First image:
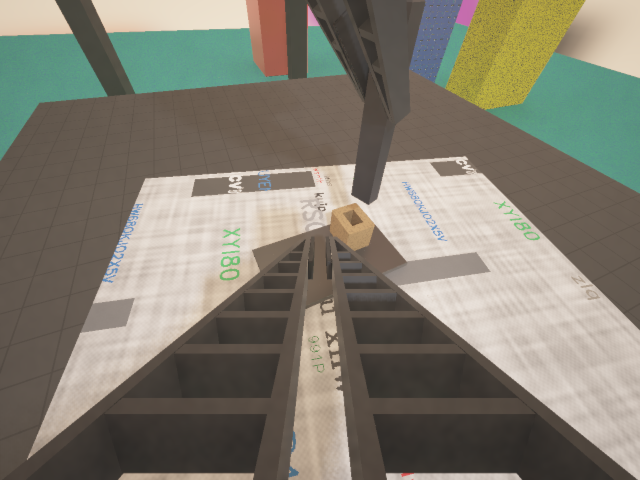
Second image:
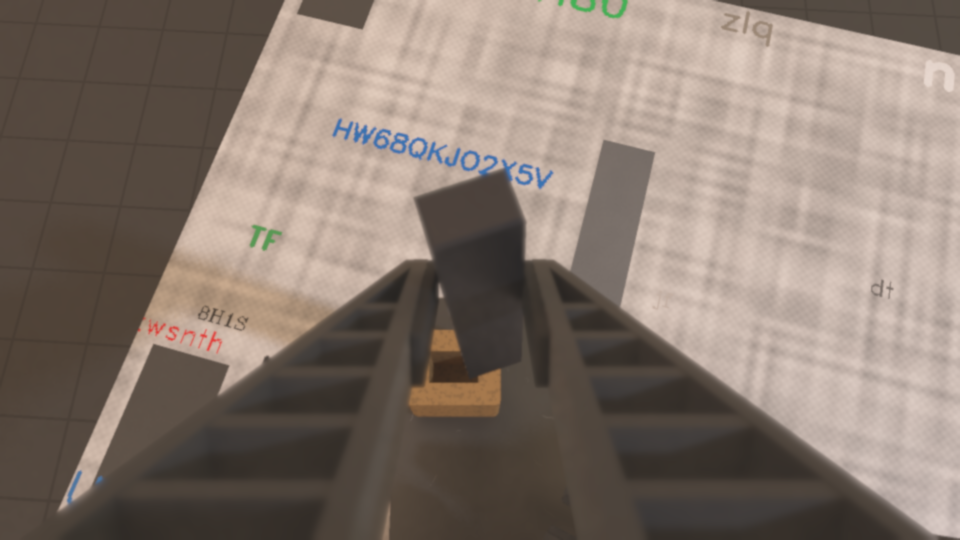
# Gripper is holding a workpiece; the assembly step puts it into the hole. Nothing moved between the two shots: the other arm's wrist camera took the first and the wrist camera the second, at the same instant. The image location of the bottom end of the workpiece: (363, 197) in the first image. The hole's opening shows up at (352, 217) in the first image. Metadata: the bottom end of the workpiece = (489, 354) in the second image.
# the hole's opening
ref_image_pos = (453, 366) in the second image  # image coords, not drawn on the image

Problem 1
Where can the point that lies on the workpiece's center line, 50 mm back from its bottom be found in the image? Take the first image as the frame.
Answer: (381, 108)
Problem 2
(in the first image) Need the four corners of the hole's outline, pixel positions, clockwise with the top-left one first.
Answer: (342, 213), (353, 209), (363, 222), (352, 226)
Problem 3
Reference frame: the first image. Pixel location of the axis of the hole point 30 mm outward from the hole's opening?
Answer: (359, 182)
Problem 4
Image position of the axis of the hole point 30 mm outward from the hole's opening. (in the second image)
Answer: (449, 340)
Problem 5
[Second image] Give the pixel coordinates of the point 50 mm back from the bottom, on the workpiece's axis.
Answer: (480, 290)
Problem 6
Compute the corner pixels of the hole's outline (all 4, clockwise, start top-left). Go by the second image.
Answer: (429, 350), (478, 350), (478, 383), (428, 383)
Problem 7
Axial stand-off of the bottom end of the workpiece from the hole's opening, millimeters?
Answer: 26.3 mm
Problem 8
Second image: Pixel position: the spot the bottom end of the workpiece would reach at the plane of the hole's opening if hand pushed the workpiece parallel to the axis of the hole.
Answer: (488, 375)
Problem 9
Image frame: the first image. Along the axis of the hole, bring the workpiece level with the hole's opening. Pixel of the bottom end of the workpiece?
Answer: (357, 227)
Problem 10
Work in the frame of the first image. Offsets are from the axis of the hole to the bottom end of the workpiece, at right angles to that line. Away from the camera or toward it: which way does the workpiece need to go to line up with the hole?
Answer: away
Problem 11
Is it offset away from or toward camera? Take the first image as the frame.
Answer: Toward
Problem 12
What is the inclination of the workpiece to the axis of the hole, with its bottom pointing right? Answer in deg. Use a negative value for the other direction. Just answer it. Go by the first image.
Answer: +1
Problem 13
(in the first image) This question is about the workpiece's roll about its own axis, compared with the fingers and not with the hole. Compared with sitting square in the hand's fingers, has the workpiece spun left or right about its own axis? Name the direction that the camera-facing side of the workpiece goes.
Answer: Right
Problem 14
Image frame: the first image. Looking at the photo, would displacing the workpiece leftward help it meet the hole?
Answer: Yes
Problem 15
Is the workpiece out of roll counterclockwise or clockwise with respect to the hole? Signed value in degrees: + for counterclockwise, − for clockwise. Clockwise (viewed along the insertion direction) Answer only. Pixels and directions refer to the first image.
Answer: +19
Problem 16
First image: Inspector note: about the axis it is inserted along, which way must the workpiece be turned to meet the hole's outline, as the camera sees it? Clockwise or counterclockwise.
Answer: clockwise
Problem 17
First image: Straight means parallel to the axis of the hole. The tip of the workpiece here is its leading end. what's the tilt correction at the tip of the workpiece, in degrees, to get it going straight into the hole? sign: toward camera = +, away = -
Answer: -2°
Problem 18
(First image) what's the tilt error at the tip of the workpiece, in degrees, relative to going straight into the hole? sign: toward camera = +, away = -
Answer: +2°
